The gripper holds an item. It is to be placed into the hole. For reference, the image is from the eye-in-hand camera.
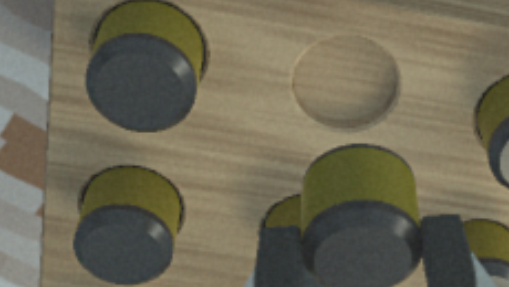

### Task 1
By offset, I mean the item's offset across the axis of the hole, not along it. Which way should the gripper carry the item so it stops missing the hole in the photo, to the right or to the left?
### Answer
It should carry it to the left.
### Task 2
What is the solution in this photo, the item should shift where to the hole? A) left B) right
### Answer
A
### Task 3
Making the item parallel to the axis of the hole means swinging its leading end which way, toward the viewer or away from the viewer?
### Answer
Away
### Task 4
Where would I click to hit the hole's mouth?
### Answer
[345, 85]
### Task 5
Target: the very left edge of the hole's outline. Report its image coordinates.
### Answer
[292, 88]
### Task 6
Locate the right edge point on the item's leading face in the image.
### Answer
[403, 177]
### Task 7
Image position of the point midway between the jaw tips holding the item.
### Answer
[362, 243]
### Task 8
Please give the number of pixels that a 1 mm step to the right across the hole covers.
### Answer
4.9
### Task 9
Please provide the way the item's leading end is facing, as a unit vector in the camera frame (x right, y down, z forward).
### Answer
[-0.08, -0.69, 0.72]
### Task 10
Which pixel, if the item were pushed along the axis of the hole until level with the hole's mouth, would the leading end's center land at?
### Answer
[351, 85]
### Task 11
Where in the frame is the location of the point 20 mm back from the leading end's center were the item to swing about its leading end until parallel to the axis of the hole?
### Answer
[363, 249]
